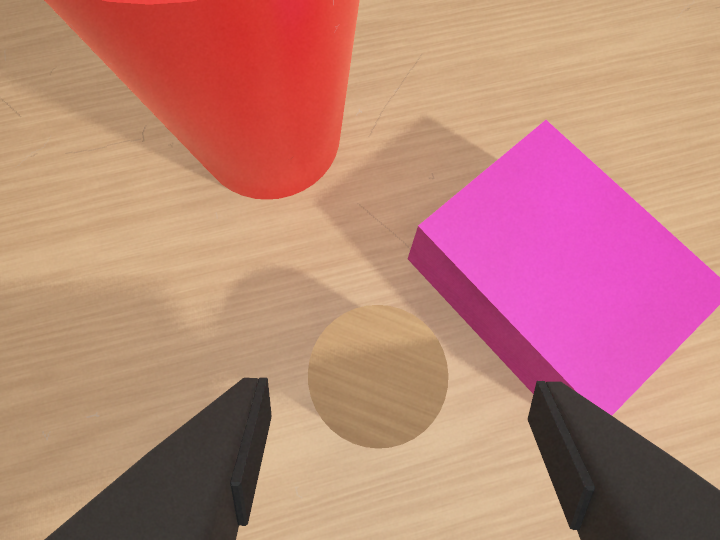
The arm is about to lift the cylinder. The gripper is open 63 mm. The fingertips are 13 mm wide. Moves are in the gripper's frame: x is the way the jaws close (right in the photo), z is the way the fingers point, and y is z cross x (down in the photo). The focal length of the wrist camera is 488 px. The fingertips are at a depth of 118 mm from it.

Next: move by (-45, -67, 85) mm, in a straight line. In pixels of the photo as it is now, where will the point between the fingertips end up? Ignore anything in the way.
(255, 56)

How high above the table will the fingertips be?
36 mm

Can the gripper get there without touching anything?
No.

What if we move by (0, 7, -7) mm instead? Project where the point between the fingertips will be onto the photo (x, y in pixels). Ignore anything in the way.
(401, 443)

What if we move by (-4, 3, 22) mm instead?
(379, 352)

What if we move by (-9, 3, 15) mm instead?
(364, 365)

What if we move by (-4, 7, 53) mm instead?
(376, 303)

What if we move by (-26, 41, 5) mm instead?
(303, 489)

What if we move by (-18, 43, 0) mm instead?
(329, 511)
